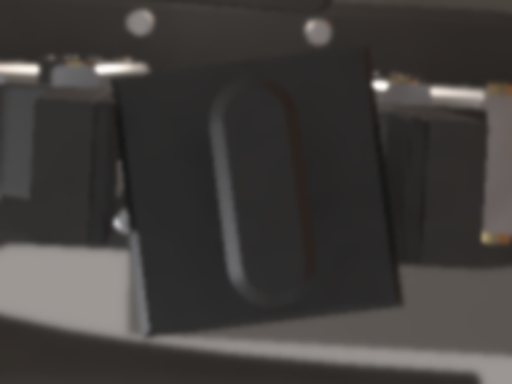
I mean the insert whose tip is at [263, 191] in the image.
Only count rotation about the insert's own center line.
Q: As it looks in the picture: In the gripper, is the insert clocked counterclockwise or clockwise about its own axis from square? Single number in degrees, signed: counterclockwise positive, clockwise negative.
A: 10

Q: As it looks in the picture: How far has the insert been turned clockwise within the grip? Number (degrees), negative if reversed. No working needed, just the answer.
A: -10
